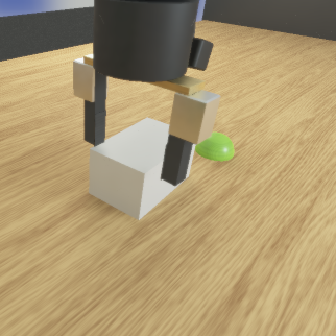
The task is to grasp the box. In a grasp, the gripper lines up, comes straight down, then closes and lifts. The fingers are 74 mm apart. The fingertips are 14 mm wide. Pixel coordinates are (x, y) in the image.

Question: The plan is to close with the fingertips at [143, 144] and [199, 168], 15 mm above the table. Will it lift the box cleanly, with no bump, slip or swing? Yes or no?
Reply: Yes
